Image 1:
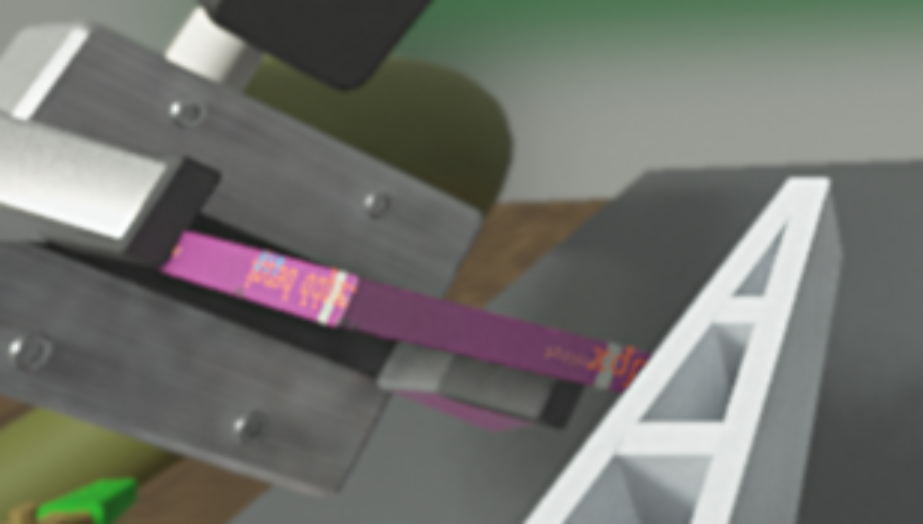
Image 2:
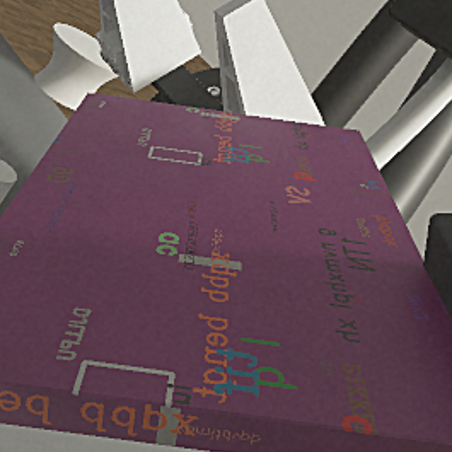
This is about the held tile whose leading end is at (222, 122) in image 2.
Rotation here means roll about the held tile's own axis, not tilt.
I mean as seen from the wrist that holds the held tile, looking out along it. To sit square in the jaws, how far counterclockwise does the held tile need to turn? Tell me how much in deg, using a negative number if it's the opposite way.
8

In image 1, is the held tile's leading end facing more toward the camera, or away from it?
Toward

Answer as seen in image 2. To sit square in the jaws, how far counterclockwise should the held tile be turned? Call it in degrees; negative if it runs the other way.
8

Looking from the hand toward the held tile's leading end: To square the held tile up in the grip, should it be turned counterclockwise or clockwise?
Counterclockwise

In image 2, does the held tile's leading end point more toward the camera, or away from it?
Away
